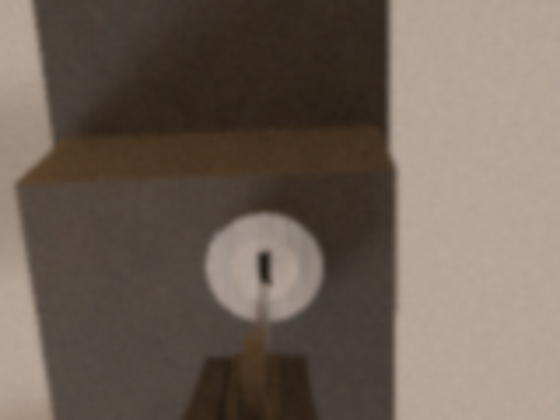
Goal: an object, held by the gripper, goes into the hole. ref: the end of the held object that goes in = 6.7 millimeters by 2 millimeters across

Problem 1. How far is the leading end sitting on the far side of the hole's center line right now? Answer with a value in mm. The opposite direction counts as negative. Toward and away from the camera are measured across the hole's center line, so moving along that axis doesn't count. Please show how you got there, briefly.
Leading end at (264, 294), hole at (264, 269)
Gap along the axis ≈ 7.7 mm
Pushed straight in, it lands at (265, 278)
Its miss has a component of 9.7 px farther from the camera
Scale that way ≈ 4.86 px/mm
Offset = 9.7 / 4.86 = 2.0 mm
Answer: 2.0
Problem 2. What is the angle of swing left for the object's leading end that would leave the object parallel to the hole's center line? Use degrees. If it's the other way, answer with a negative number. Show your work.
Leading end at (264, 294)
30 mm back along its center line: (260, 368)
If it were straight, that would be at (259, 373)
The difference has a component of 1.3 px right
At about 6.62 px/mm, that's 1.3 / 6.62 = 0.2 mm
Its tail end leans asin(0.2 / 30) = 0° that way
Answer: 0
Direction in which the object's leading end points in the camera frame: [0.00, -0.36, 0.93]
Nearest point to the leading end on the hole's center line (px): (263, 284)
